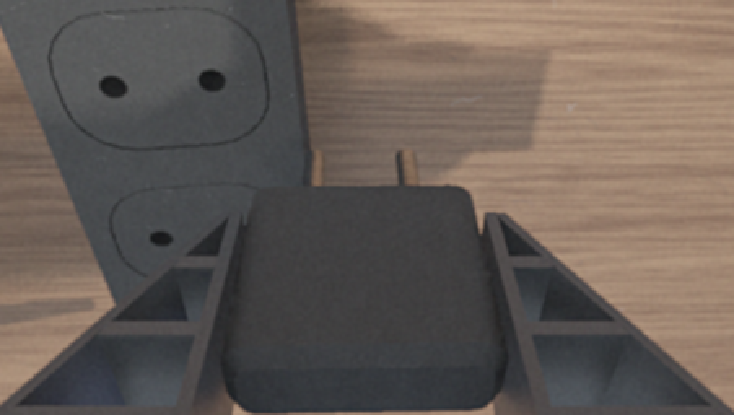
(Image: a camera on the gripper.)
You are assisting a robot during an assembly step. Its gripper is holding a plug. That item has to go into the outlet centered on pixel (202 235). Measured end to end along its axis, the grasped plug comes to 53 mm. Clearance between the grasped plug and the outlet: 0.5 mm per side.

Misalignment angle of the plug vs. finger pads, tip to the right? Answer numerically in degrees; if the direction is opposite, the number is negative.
-1
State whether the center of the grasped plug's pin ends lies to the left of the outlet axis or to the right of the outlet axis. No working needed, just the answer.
Right
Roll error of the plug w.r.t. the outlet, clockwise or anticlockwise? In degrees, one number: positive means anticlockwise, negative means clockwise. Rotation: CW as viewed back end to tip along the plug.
-2
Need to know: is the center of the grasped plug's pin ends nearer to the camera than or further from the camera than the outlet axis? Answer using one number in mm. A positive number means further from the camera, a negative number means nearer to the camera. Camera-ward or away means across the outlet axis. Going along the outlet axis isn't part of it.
-29.1
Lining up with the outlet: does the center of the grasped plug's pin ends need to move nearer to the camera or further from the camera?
Further
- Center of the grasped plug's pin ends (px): (360,155)
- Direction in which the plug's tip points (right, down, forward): [-0.02, -0.57, 0.82]
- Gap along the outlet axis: 3.0 mm
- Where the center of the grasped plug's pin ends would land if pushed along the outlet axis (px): (359,146)
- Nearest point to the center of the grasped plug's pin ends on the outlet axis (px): (200,245)
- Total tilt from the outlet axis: 3 degrees
